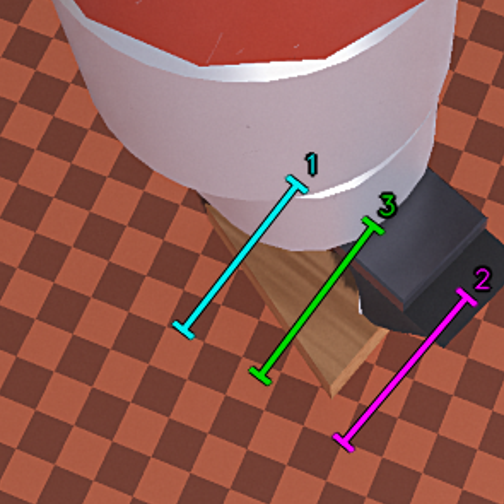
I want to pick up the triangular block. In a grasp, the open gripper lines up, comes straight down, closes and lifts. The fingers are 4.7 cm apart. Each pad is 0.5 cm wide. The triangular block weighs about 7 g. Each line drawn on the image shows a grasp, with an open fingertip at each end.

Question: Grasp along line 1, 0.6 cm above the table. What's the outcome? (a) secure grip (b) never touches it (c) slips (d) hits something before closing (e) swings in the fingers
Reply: a
